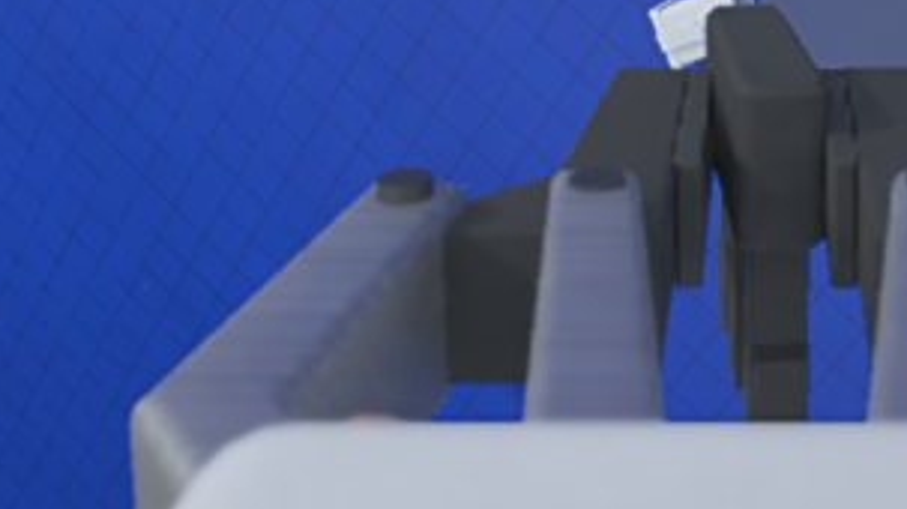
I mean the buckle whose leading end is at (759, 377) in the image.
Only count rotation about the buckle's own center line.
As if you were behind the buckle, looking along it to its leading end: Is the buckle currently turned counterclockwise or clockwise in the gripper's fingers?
counterclockwise
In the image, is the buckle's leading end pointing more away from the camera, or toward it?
away
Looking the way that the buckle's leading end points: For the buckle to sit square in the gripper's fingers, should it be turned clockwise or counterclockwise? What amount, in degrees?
clockwise, 7°
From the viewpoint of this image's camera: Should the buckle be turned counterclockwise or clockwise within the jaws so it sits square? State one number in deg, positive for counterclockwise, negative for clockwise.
-7
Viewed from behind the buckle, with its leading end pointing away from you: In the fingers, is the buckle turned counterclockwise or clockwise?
counterclockwise
